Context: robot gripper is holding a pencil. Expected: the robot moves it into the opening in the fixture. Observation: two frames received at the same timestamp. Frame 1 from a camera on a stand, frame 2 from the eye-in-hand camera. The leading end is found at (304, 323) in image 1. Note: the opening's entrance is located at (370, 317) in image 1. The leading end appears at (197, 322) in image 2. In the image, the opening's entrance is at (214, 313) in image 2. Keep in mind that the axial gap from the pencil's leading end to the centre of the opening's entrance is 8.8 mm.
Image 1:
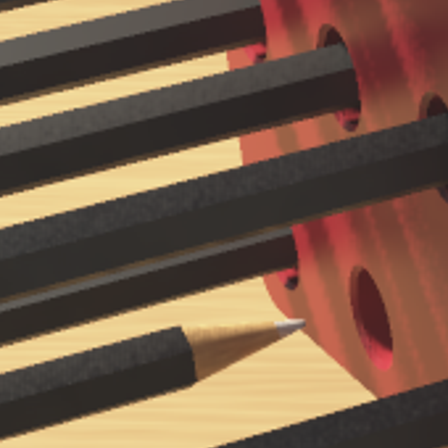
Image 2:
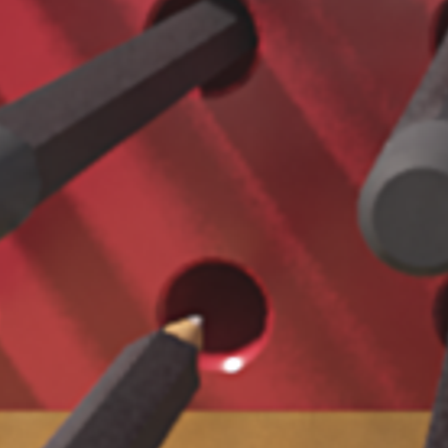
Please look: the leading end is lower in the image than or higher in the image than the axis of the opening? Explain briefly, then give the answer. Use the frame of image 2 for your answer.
Leading end at (197, 322), opening at (214, 313)
Gap along the axis ≈ 8.8 mm
Pushed straight in, it lands at (213, 300)
Its miss has a component of 13.6 px up in the image
Scale that way ≈ 8.2 px/mm
Offset = 13.6 / 8.2 = 1.7 mm
So: higher
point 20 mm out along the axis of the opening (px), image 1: (223, 359)
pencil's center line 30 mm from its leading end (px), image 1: (77, 386)
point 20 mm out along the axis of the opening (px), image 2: (176, 367)
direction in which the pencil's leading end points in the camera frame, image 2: [0.00, -0.19, 0.98]
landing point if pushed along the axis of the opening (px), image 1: (368, 305)
